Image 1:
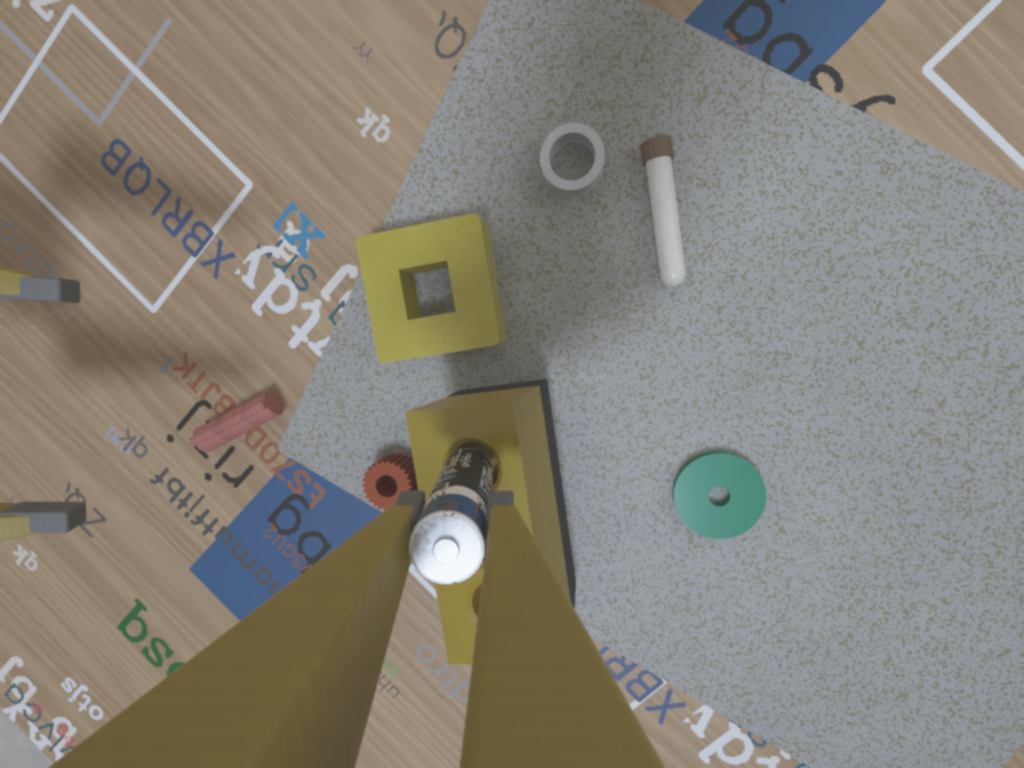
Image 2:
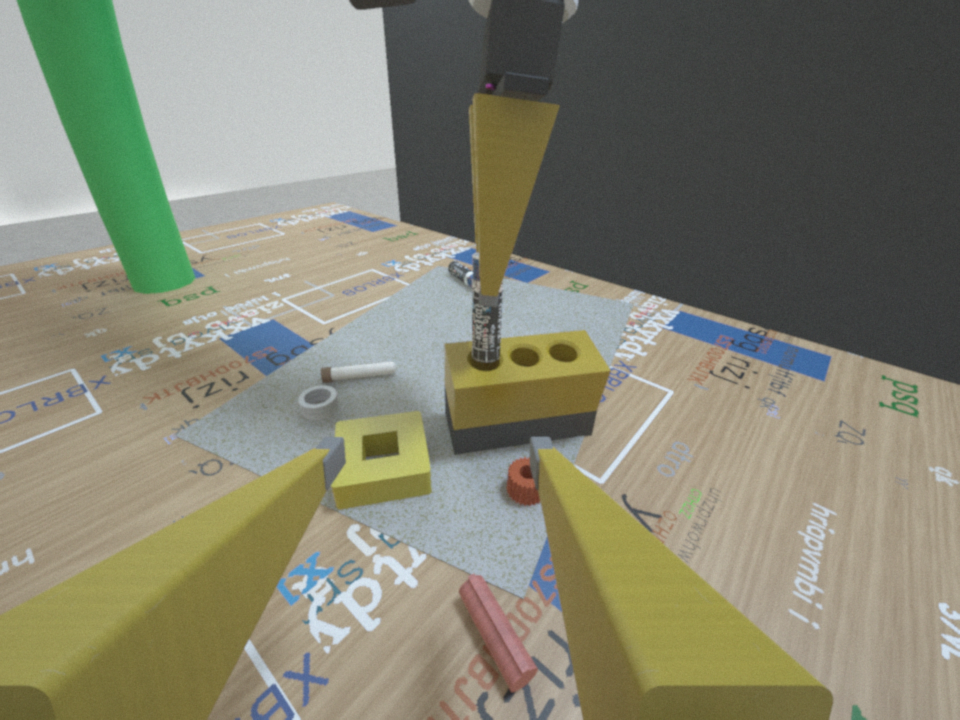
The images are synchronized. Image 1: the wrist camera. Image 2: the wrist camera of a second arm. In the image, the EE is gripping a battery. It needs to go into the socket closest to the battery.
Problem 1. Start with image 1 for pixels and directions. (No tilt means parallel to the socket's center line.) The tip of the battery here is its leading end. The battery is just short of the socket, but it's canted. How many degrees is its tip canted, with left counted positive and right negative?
+17°

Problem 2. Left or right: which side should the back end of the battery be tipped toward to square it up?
Left
